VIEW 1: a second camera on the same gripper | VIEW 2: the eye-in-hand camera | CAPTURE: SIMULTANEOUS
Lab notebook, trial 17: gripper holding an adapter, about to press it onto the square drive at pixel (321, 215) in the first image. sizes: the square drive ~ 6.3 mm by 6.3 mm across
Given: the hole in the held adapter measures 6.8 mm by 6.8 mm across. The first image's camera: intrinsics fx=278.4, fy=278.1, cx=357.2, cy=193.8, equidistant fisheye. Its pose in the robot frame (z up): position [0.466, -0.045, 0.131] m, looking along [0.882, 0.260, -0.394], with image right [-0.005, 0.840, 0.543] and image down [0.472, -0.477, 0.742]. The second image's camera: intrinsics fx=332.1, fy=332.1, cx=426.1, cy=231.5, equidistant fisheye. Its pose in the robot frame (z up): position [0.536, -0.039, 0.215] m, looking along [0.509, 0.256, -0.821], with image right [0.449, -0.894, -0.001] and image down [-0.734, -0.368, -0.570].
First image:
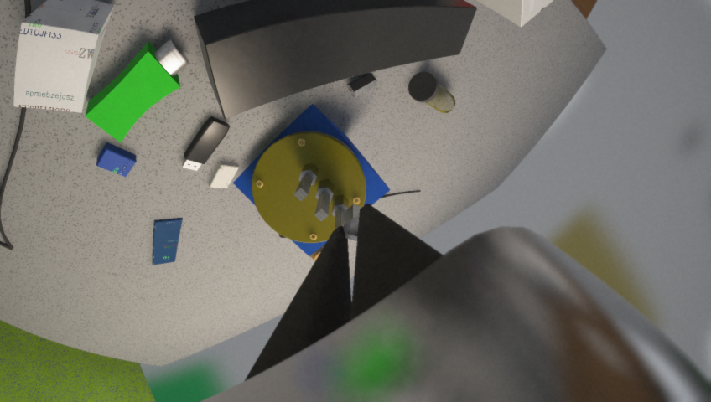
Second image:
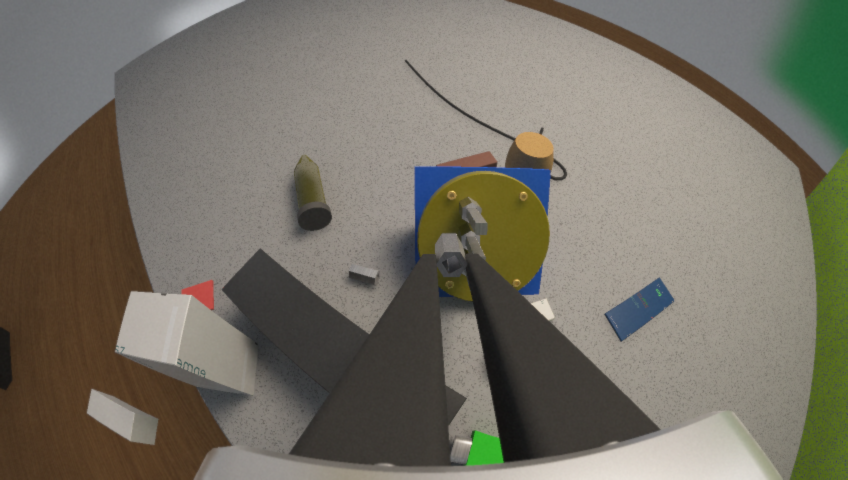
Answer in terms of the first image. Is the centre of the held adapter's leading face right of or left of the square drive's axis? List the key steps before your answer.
Leading end at (355, 214), square drive at (321, 215)
Gap along the axis ≈ 6.5 mm
Pushed straight on, it lands at (354, 210)
Its miss has a component of 33.3 px right
Scale that way ≈ 1.58 px/mm
Offset = 33.3 / 1.58 = 21.1 mm
=> right
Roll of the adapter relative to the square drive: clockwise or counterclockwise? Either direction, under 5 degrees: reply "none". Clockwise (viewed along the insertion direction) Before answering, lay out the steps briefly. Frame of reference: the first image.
Across its leading end, its midline runs from (345, 211) to (365, 218)
Matched to the square drive, that would run from (348, 207) to (362, 222)
So it's rolled about 30° counterclockwise
=> counterclockwise
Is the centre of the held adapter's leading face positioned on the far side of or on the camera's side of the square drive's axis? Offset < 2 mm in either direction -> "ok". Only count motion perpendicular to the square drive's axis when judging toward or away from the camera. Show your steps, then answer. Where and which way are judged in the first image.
The first image: leading end at (355, 214), square drive at (321, 215)
The second image: leading end at (448, 244), square drive at (479, 262)
Let g be the gap along the axis, d the offset away from the first image's camera, and s the offset to the right in the first image
s ≈ 21.1 mm
In the first image it looks -3.2 mm out along the axis: 0.39 g + 0.91 d - 0.14 s = -3.2
In the second image it looks -14.4 mm out along the axis: 0.38 g - 0.36 d - 0.85 s = -14.4
Solving: g = 6.4 mm, d = -3.0 mm
=> camera's side
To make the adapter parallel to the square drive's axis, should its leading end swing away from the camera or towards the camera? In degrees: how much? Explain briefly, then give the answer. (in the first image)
Leading end at (355, 214)
20 mm back along its center line: (355, 227)
If it were straight, that would be at (357, 229)
The difference has a component of 1.8 px towards the camera
At about 1.66 px/mm, that's 1.8 / 1.66 = 1.1 mm
Its tail end leans asin(1.1 / 20) = 3° that way, so its leading end points away from the camera
=> towards, 3 degrees
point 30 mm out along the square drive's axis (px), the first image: (318, 236)
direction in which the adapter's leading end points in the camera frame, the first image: [-0.01, -0.26, 0.96]
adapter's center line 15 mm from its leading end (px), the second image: (450, 256)
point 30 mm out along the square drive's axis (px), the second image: (489, 285)
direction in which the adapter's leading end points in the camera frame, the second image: [0.00, -0.33, 0.94]
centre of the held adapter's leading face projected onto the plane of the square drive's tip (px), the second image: (447, 241)
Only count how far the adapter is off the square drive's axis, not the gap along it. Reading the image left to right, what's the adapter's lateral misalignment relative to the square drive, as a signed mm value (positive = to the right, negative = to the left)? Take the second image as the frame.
-12.6 mm
